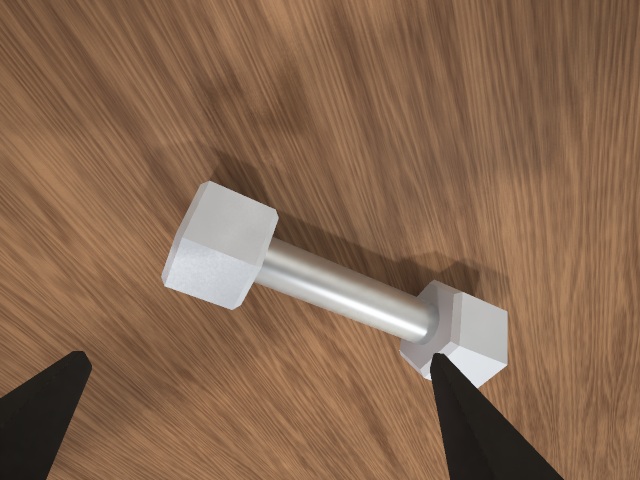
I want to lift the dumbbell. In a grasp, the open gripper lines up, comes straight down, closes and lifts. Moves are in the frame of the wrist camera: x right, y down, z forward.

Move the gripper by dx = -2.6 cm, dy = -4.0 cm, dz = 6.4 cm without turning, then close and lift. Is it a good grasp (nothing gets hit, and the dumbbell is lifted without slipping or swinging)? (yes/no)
no
